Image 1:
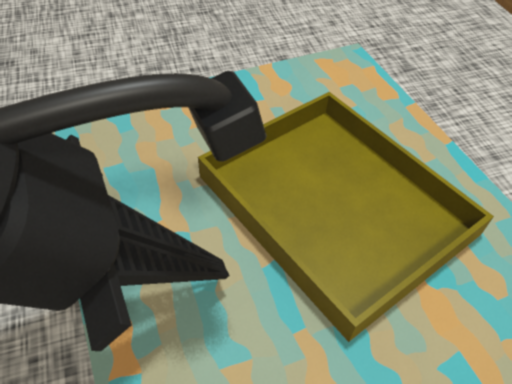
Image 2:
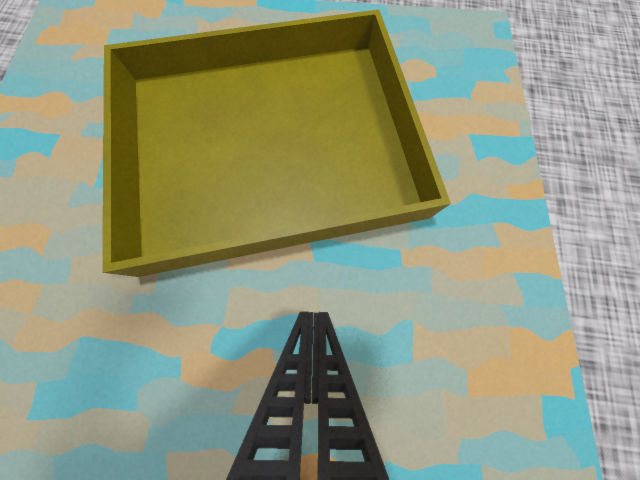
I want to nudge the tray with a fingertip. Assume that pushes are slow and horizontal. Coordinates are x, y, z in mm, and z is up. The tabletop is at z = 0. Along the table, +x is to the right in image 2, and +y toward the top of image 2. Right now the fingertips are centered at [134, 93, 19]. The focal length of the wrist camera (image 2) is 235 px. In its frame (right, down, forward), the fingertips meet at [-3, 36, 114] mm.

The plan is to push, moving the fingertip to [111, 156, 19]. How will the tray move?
It slides along with almost no turn.

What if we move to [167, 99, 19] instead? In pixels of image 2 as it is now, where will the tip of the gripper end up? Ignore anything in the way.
[381, 302]
